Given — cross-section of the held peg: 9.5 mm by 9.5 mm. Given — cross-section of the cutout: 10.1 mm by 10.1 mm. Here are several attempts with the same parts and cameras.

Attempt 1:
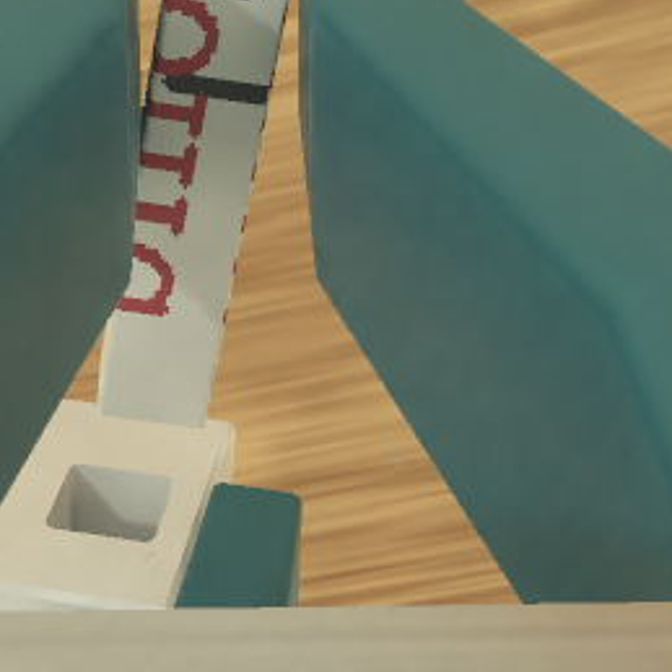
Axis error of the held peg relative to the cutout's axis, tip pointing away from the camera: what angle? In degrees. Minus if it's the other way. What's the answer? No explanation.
2.0
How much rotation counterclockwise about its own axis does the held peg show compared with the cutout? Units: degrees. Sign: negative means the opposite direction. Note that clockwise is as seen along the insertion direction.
11.5
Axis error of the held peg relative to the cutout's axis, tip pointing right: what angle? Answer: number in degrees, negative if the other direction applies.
-7.6
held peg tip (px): [152, 390]
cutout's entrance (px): [111, 501]
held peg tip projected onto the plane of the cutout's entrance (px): [149, 519]

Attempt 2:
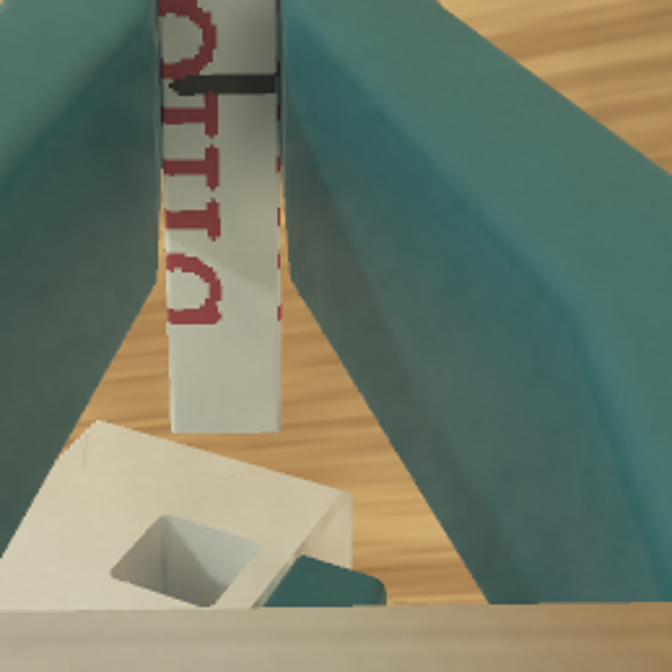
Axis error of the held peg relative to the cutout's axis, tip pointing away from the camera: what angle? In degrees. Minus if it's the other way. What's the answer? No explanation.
0.0
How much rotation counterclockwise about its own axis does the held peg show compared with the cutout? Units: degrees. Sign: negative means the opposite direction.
28.1
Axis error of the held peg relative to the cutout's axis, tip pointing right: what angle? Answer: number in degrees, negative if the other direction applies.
0.0
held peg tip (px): [225, 402]
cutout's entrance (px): [185, 559]
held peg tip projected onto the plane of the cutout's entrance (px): [227, 515]

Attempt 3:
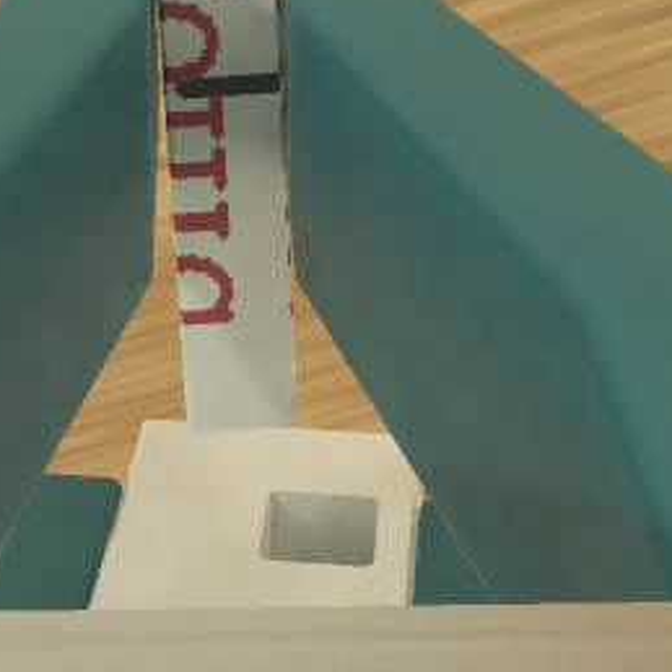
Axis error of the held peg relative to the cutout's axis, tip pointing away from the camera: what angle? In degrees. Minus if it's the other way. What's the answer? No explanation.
1.0
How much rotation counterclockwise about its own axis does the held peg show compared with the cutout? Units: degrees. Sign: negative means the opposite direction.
10.9
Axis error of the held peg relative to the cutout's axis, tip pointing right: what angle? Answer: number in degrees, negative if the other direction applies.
1.9
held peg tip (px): [239, 398]
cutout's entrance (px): [319, 527]
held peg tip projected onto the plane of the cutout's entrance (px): [241, 513]

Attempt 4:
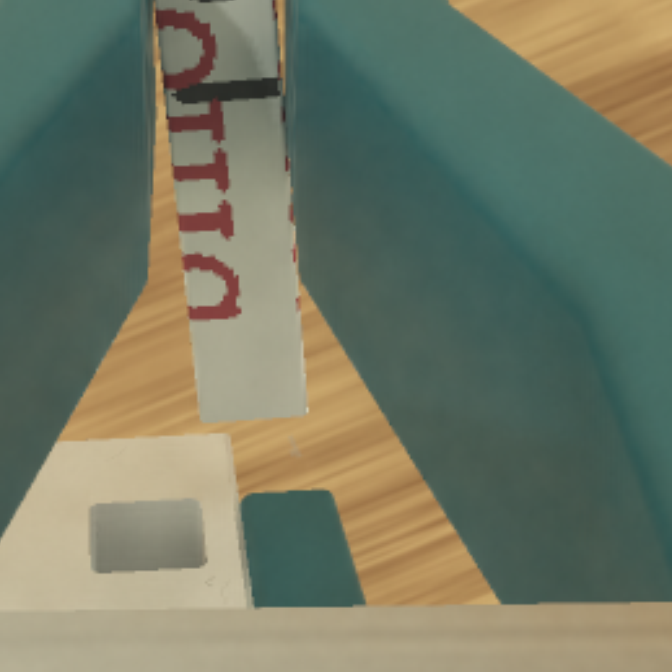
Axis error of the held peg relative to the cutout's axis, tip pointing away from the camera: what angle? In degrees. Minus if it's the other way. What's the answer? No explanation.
4.4
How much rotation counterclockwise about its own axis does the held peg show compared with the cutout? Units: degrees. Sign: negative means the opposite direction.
-3.8
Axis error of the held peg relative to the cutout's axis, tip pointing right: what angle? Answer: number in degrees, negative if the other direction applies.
3.9
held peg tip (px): [252, 386]
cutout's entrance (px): [147, 534]
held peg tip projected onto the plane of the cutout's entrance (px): [254, 498]

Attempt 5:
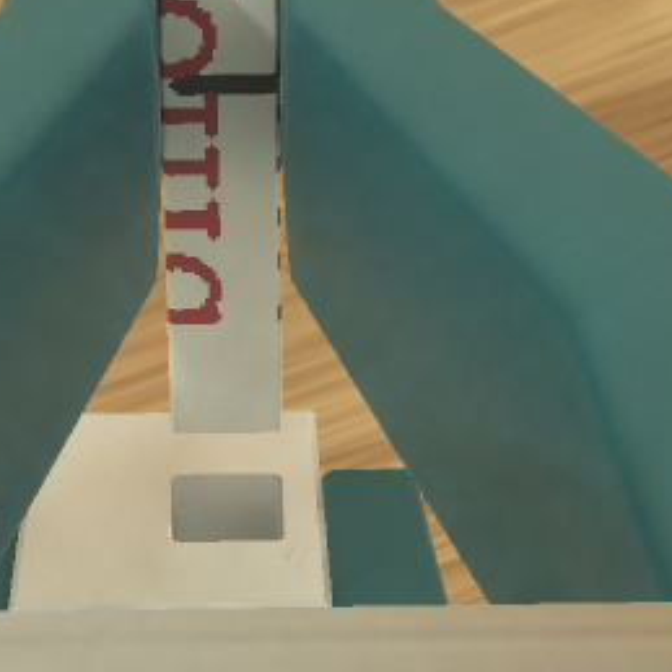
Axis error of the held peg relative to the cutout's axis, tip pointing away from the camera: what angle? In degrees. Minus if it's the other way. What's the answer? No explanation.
0.0
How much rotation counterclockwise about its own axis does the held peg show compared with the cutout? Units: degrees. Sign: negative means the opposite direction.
0.0
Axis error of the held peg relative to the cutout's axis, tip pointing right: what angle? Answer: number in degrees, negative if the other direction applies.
0.0
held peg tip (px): [225, 402]
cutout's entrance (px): [227, 506]
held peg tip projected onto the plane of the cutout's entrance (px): [227, 506]

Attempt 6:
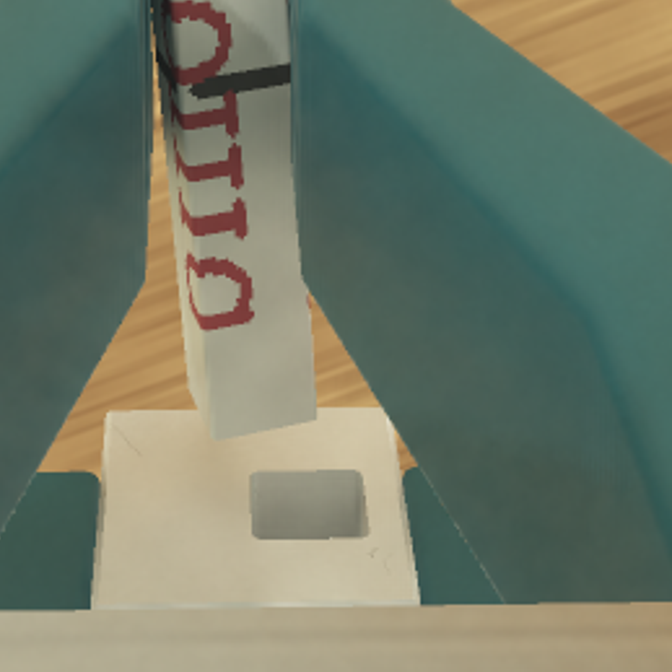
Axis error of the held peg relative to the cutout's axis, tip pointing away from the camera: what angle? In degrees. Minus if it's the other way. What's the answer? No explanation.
-0.1
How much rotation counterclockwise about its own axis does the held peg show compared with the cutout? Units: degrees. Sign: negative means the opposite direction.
13.8
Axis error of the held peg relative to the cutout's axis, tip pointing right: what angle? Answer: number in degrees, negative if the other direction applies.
3.5
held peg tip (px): [252, 402]
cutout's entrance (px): [308, 503]
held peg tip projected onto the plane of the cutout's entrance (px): [253, 489]

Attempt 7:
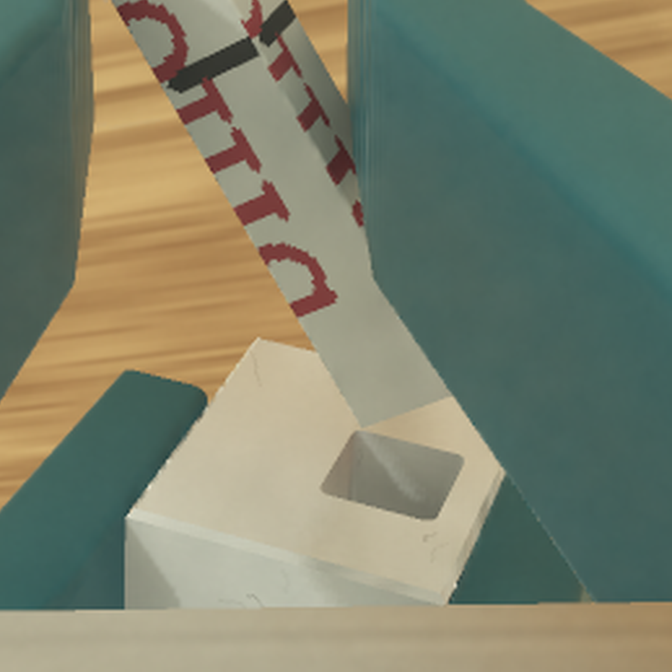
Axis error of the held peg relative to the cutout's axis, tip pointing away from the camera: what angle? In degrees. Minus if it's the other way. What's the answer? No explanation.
-9.8
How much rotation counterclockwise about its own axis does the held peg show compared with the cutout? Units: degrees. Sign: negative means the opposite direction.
3.1
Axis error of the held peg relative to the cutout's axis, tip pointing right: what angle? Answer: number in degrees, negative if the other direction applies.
32.9
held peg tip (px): [421, 383]
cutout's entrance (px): [393, 474]
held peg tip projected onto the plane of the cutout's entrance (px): [414, 474]

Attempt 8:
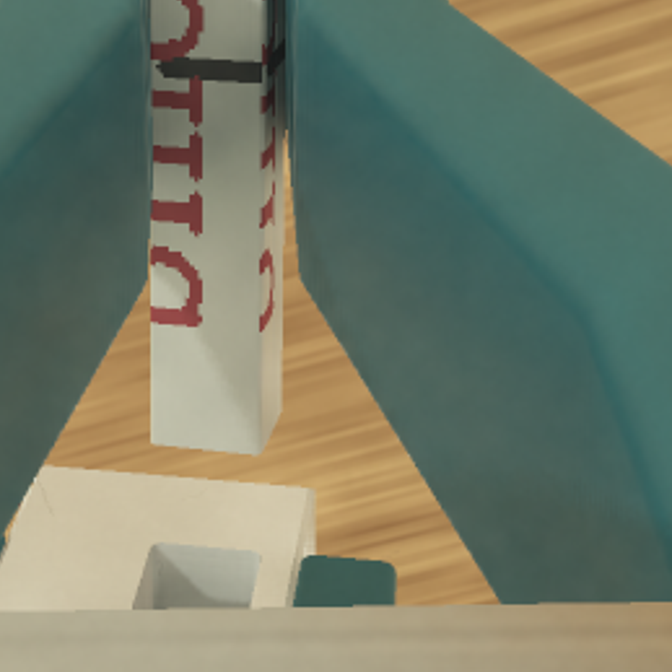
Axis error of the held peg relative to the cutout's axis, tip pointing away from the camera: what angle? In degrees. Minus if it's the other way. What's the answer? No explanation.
-8.9
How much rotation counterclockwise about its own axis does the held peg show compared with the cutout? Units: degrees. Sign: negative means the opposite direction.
-3.4
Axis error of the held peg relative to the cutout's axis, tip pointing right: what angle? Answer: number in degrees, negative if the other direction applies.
-1.4
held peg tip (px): [217, 425]
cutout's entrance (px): [197, 582]
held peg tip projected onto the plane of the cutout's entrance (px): [220, 585]
